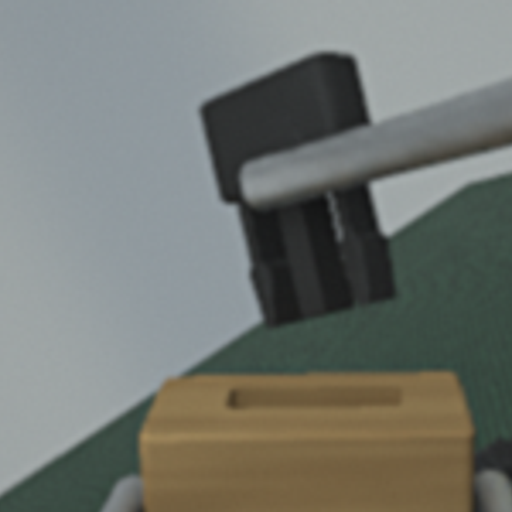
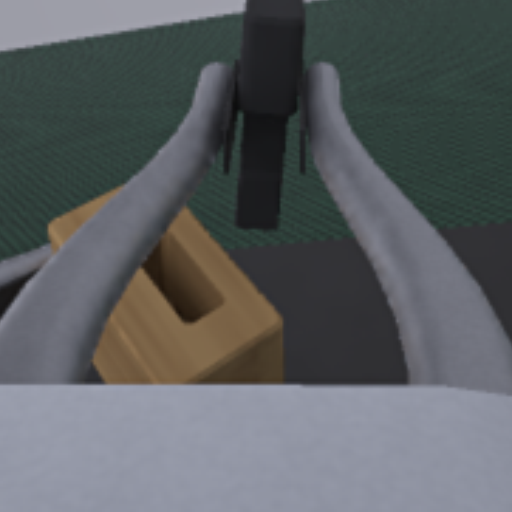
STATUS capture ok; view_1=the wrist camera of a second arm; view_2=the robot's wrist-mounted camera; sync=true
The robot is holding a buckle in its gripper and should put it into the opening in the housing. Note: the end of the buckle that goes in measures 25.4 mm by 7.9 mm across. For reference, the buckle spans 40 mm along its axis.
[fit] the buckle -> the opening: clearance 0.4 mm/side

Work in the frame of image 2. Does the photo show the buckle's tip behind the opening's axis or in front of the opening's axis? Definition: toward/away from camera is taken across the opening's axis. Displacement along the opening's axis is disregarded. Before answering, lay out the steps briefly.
Image 2: tip at (257, 200), opening at (169, 266)
Image 1: tip at (330, 314), opening at (314, 396)
Let g be the gap along the axis, d the offset away from image 2's camera, and s the offset to the right in image 2
s ≈ 17.2 mm
In image 2 it looks 9.3 mm out along the axis: 0.65 g + 0.76 d - 0.05 s = 9.3
In image 1 it looks 13.3 mm out along the axis: 0.93 g + 0.19 d + 0.31 s = 13.3
Solving: g = 7.1 mm, d = 7.3 mm
Final answer: Behind
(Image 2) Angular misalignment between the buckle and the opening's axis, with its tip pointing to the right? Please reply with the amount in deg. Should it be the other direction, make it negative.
-8
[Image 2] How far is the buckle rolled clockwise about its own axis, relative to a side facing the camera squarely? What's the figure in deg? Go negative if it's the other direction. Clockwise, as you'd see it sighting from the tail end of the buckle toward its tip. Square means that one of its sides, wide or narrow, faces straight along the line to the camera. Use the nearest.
-1
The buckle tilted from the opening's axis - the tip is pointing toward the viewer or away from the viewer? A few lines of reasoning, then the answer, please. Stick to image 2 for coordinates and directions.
If it were straight, the buckle would be seen about 44° from end-on
It's seen about 64° from end-on
Its tail end leans 64 - 44 = 20° away from the viewer, so its tip points toward the viewer
Final answer: Toward
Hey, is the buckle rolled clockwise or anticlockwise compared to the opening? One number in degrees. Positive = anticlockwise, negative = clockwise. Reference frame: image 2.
-37
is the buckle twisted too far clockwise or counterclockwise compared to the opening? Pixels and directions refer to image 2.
clockwise
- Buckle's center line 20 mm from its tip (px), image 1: (301, 196)
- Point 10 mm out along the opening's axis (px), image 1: (313, 333)
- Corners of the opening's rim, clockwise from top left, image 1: (230, 387), (400, 385), (403, 406), (224, 409)
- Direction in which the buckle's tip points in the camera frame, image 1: [0.23, 0.97, -0.04]
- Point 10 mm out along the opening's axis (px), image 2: (165, 228)
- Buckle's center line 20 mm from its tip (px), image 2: (266, 100)
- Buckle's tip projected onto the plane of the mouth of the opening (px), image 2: (258, 227)
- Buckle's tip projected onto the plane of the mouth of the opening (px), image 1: (331, 355)
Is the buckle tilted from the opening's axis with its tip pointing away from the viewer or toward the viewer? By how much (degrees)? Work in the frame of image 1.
Toward, 17°
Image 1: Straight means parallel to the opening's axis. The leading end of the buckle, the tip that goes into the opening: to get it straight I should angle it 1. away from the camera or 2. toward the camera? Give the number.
1
